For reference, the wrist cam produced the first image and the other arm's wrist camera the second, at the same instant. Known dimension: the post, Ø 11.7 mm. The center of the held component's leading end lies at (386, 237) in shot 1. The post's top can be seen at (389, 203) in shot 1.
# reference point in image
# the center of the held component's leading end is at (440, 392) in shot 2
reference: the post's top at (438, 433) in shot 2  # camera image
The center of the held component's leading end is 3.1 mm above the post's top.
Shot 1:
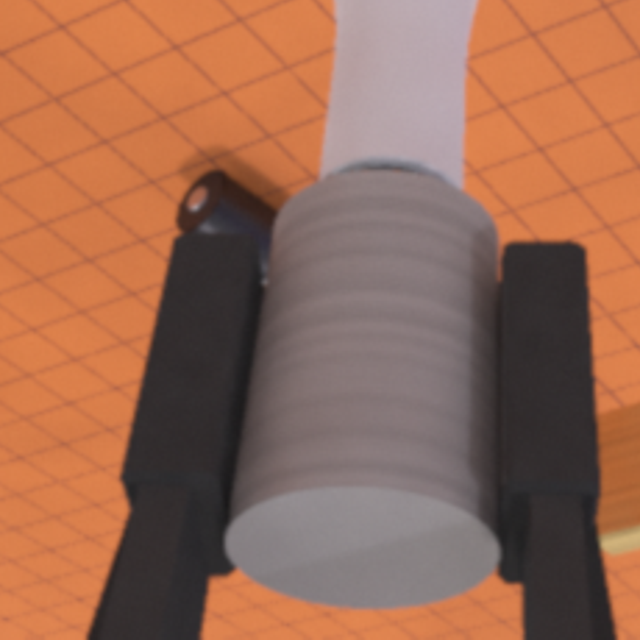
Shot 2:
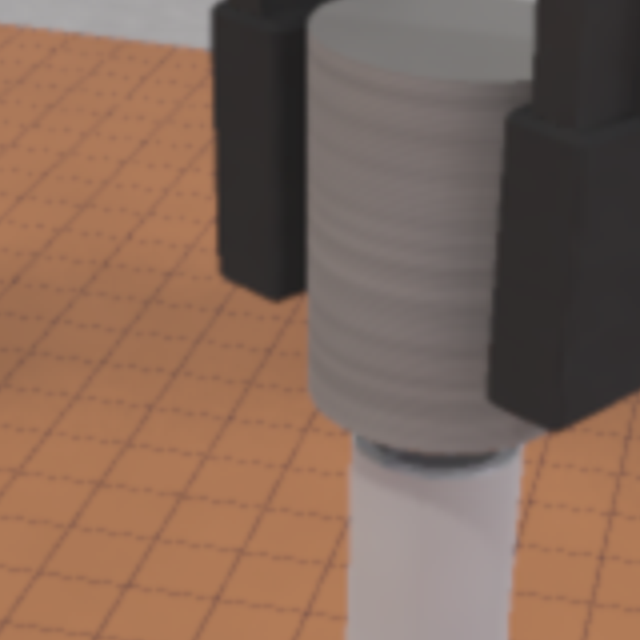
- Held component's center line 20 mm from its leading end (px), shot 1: (366, 498)
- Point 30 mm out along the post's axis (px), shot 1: (357, 612)
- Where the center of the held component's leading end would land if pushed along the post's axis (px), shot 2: (438, 433)
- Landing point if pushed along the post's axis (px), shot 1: (389, 203)
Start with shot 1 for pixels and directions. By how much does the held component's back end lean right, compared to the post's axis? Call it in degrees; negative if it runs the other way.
0
